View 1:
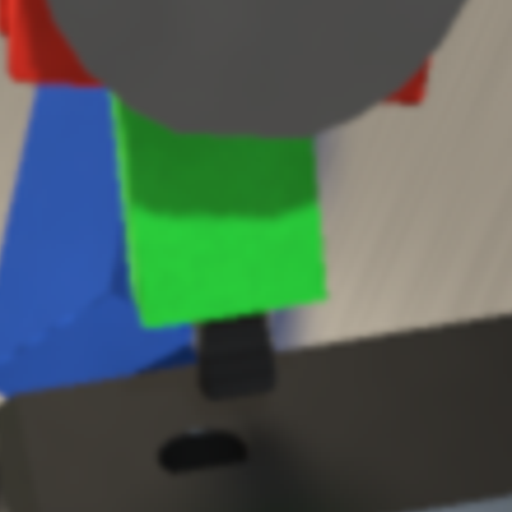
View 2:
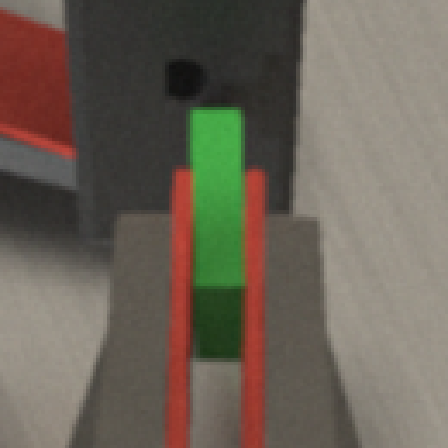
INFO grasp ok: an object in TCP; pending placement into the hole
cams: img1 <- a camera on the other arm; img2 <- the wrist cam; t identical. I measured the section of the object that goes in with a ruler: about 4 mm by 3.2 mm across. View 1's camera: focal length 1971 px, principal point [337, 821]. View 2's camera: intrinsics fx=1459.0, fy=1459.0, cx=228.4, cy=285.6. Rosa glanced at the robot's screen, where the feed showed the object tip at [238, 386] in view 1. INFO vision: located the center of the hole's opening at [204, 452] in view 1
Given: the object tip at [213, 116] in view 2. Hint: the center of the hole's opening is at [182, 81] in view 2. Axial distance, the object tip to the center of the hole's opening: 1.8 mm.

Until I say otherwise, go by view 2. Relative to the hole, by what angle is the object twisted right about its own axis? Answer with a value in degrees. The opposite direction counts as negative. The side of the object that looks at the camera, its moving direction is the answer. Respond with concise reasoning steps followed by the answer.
Across its tip, its midline runs from [196, 116] to [231, 116]
Matched to the hole, that would run from [196, 116] to [231, 116]
So it's rolled about 0°
Answer: 0

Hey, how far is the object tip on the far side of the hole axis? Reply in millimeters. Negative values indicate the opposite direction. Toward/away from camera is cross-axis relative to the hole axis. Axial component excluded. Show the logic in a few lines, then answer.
View 2: tip at [213, 116], hole at [182, 81]
View 1: tip at [238, 386], hole at [204, 452]
Let g be the gap along the axis, d the offset away from view 2's camera, and s the offset to the right in view 2
s ≈ 2.8 mm
In view 2 it looks 3.0 mm out along the axis: 0.59 g + 0.81 d - 0.01 s = 3.0
In view 1 it looks 3.1 mm out along the axis: 0.85 g + 0.06 d + 0.52 s = 3.1
Solving: g = 1.8 mm, d = 2.5 mm
Answer: +2.5

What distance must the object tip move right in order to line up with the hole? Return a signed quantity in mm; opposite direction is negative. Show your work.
Tip at [213, 116], hole at [182, 81]
Gap along the axis ≈ 1.8 mm
Pushed straight in, it lands at [213, 103]
Its miss has a component of 31.3 px right
Scale that way ≈ 11.25 px/mm
Offset = 31.3 / 11.25 = 2.8 mm
Answer: -2.8

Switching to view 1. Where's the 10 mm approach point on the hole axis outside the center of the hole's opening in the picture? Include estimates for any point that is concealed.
[182, 271]

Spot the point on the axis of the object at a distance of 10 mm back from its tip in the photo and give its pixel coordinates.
[220, 201]

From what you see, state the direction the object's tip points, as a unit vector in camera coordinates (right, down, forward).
[0.05, 0.74, 0.67]

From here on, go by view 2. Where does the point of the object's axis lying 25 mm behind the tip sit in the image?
[219, 317]

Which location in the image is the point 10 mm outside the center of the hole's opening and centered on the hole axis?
[181, 152]

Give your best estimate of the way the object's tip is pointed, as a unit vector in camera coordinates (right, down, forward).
[-0.02, -0.70, 0.72]

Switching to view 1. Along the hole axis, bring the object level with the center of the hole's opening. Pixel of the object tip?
[241, 417]
